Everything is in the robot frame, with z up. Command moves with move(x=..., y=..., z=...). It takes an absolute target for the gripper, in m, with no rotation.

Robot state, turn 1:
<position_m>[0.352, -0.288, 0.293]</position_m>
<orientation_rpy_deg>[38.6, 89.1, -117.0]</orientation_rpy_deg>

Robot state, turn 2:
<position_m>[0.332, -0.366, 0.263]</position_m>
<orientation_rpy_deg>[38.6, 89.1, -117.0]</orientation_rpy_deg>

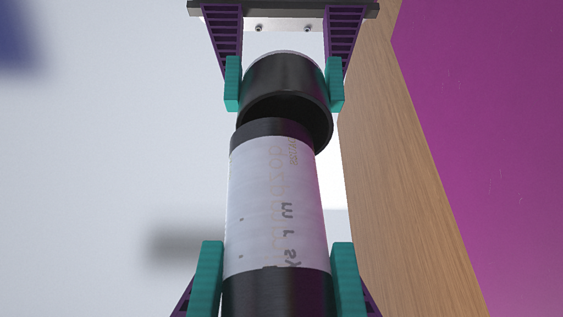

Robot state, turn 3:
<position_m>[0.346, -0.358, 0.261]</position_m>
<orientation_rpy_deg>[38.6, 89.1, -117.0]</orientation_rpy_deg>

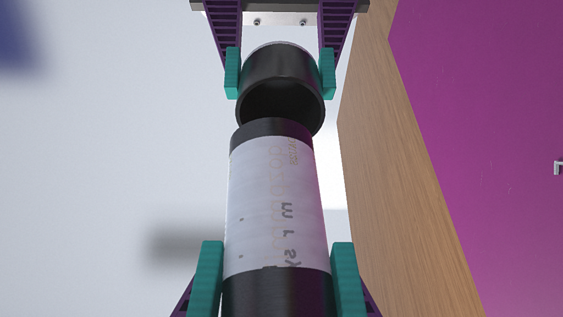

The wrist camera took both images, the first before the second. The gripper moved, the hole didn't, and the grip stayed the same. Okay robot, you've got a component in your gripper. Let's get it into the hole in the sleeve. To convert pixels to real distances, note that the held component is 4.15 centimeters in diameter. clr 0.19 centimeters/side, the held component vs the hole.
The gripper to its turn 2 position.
move(x=0.332, y=-0.366, z=0.263)
